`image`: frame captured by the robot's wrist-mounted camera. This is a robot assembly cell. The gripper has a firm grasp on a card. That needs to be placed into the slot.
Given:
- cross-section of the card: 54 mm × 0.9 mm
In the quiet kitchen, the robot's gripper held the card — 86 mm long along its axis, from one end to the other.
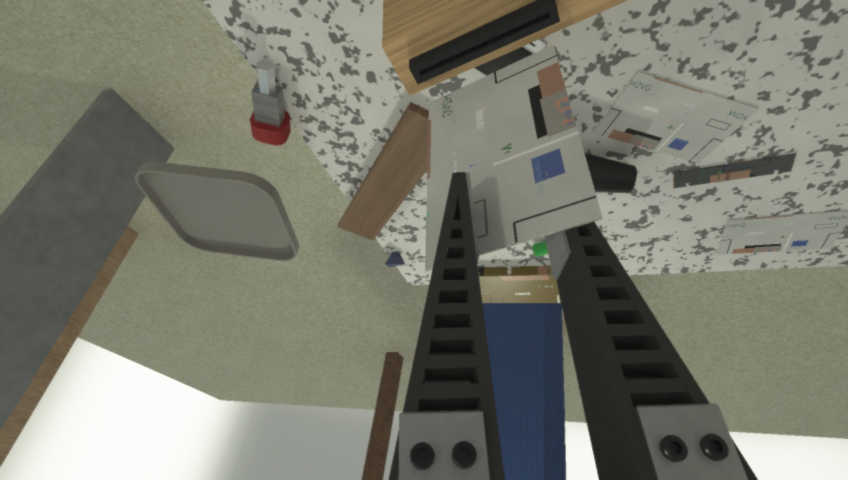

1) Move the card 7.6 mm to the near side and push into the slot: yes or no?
No. Tilt the card's rear end 3.9° right, pivoting on its tip. Twist it 4.8° clockwise, as seen from its rear end. Then make that move, and guide it straight in.
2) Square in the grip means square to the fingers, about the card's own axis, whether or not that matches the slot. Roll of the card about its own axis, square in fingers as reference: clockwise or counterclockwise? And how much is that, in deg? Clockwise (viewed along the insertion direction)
30.5° counterclockwise
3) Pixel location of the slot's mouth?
(482, 46)
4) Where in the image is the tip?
(487, 76)
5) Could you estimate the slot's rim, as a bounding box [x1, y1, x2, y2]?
[419, 13, 549, 75]
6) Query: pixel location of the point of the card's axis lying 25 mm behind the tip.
(492, 114)
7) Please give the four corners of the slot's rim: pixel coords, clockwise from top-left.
(419, 71), (548, 13), (549, 18), (421, 75)
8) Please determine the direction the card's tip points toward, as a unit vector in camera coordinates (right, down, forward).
[0.02, -0.79, 0.61]
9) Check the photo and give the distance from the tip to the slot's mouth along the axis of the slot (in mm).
9.8
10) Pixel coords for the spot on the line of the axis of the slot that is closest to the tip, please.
(485, 59)
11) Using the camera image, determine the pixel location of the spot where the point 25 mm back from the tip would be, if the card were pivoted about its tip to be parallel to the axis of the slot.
(496, 113)
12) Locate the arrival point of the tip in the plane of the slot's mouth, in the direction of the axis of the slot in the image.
(484, 62)
